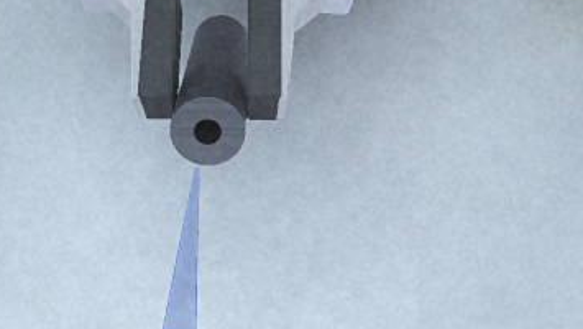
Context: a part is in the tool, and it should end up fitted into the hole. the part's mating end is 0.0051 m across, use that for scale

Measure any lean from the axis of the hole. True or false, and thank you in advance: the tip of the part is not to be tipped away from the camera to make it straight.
False
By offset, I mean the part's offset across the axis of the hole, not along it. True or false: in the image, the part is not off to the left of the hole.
False
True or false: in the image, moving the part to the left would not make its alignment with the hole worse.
False
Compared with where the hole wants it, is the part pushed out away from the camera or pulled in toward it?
Pulled in
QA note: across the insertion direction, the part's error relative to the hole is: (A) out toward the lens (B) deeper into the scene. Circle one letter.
A
